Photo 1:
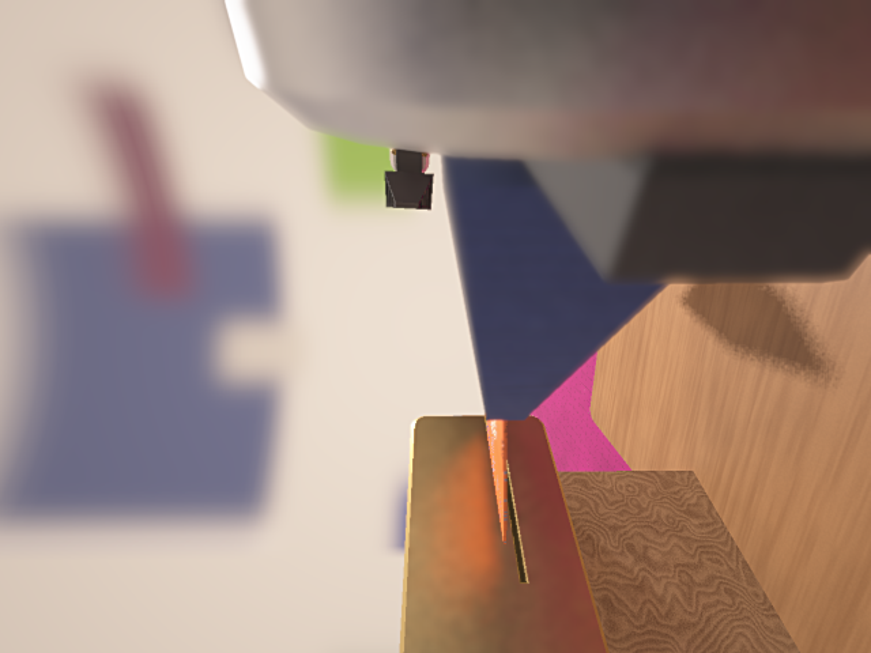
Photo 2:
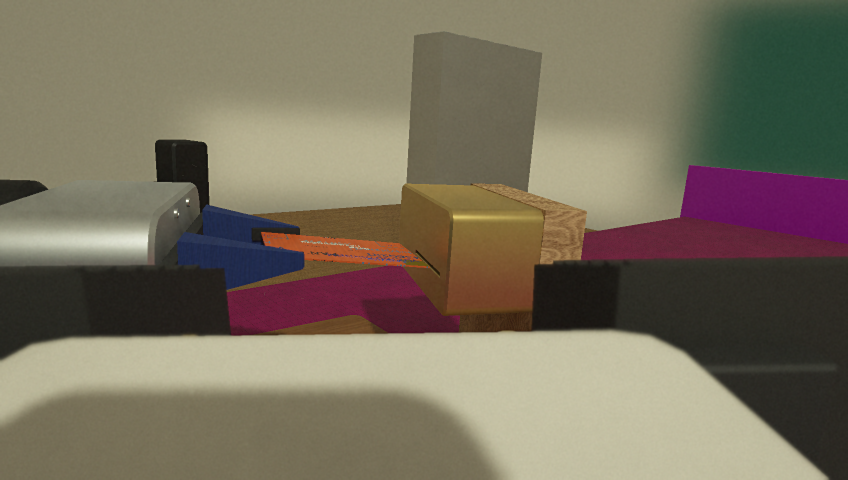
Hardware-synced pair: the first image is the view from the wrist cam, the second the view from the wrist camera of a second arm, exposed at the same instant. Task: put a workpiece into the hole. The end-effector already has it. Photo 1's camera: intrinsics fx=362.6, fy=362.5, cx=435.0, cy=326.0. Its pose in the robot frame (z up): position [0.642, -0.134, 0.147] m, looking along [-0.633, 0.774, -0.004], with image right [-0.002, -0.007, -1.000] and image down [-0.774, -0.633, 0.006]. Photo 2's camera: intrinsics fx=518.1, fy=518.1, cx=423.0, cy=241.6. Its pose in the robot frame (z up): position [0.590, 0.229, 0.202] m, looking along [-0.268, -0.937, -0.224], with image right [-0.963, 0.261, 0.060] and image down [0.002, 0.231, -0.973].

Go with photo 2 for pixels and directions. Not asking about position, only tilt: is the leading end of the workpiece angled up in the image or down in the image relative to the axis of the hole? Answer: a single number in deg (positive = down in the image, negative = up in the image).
4.4

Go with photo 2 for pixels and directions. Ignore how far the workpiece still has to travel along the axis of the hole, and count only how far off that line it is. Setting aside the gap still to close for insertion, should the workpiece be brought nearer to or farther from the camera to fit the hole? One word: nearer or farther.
farther

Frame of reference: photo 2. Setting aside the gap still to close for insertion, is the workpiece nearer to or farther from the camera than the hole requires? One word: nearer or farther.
nearer

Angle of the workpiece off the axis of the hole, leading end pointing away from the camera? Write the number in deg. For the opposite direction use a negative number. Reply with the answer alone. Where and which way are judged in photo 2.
6.9

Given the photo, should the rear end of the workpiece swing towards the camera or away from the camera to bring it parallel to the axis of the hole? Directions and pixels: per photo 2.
Away
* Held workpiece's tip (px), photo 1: [493, 469]
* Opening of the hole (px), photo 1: [509, 497]
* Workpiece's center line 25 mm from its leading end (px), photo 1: [492, 425]
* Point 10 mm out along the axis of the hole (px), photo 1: [513, 485]
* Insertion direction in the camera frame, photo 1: [0.00, 0.77, 0.63]
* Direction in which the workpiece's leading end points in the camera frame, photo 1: [0.11, 0.83, 0.55]
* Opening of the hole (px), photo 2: [426, 262]
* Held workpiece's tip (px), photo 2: [413, 254]
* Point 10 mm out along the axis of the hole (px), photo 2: [411, 262]
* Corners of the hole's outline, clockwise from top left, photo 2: [416, 250], [439, 273], [439, 276], [415, 252]
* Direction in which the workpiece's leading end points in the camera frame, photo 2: [0.92, 0.08, 0.38]
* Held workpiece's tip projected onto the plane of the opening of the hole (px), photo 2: [430, 254]
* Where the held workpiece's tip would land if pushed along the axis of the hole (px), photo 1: [491, 483]

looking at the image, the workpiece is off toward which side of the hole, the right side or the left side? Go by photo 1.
the left side

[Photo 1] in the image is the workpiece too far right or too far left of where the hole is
too far left

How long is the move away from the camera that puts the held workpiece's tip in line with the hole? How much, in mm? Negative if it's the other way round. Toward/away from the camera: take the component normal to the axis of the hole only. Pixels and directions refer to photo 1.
-3.3

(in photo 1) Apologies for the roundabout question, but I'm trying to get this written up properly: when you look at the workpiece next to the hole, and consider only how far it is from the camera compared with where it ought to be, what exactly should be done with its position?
Move it closer to the camera
